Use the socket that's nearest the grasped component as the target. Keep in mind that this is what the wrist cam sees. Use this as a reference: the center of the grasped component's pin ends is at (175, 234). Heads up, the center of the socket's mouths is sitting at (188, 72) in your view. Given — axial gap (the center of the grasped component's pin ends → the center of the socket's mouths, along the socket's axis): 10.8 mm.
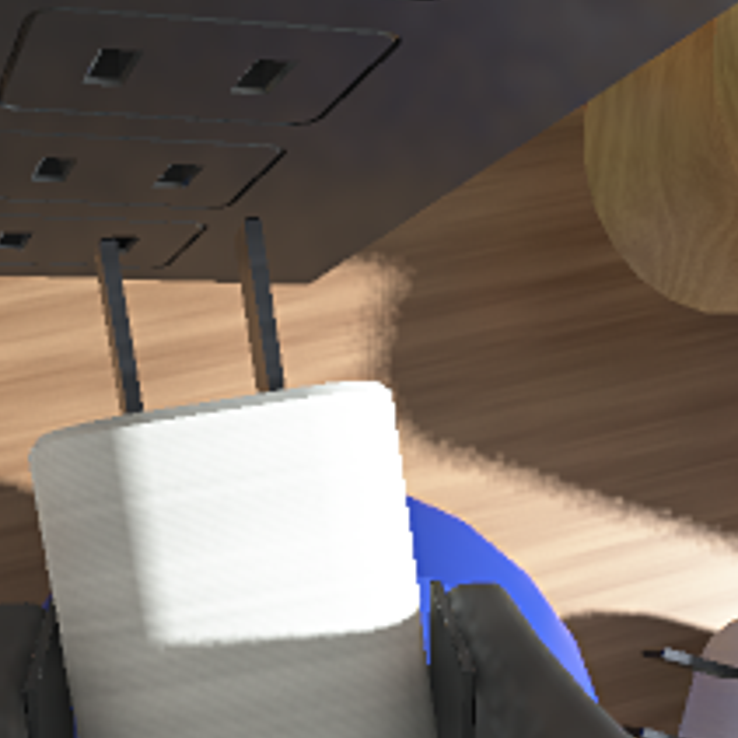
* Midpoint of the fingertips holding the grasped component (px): (248, 678)
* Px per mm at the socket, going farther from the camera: 4.2
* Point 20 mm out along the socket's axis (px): (194, 327)
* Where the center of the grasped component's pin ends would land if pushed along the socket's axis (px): (172, 103)
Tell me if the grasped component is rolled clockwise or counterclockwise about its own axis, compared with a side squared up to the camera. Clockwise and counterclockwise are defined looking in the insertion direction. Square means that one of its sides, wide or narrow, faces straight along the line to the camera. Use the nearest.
Clockwise
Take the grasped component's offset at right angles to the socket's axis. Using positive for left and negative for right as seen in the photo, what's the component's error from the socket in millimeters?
+1.4 mm
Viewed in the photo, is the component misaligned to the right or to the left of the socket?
Left
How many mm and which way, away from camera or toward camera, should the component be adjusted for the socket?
7.7 mm toward the camera.
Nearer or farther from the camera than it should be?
farther
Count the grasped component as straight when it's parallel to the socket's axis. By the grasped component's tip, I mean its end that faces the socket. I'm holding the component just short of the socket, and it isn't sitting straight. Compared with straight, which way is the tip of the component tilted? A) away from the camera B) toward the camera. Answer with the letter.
B
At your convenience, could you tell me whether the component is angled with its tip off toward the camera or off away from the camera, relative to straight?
Toward
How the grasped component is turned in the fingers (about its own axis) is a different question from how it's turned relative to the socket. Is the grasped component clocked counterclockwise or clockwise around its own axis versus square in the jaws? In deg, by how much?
8.7° clockwise
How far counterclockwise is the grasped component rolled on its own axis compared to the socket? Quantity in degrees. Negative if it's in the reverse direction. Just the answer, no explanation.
7.5
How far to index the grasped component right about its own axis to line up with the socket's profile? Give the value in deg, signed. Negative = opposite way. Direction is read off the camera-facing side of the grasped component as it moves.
7.5
